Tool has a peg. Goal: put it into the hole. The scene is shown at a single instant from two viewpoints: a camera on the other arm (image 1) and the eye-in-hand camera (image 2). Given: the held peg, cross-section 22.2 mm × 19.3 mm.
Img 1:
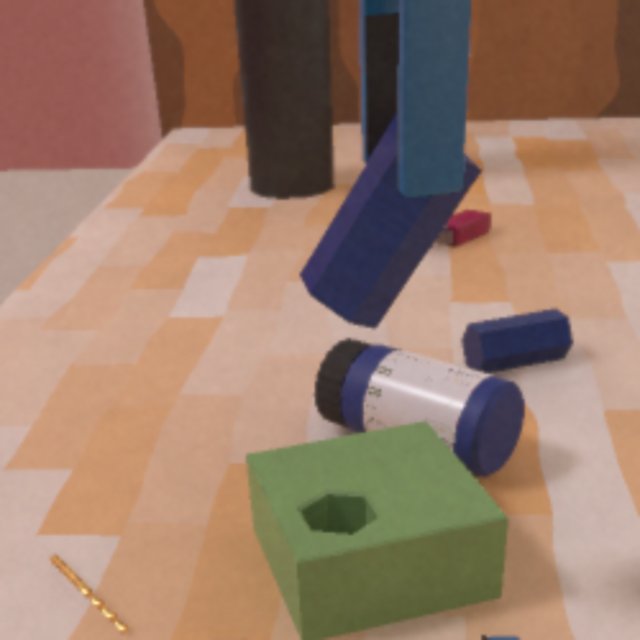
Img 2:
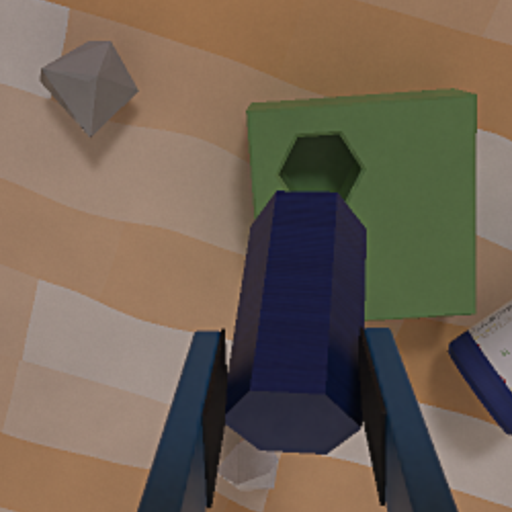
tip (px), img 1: (337, 302)
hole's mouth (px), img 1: (339, 511)
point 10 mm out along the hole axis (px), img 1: (337, 481)
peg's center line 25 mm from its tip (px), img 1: (396, 209)
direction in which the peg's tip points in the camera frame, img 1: [-0.53, 0.71, 0.47]
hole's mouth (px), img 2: (320, 172)
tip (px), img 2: (308, 227)
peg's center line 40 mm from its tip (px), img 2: (291, 412)
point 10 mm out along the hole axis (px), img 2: (322, 178)
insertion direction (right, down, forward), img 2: [0.02, -0.27, 0.96]
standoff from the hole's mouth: 6.28 cm
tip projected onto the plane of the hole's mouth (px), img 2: (301, 175)
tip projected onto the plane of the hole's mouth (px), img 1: (345, 520)
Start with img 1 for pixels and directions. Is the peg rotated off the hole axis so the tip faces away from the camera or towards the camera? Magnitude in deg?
towards, 3 deg
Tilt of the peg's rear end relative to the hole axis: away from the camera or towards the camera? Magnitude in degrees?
away, 3 deg
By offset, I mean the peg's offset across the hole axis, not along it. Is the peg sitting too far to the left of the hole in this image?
No
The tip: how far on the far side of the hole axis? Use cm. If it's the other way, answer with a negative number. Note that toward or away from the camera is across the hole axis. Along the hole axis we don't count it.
-0.48
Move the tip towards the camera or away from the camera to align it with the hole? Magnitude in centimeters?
away, 0.48 cm
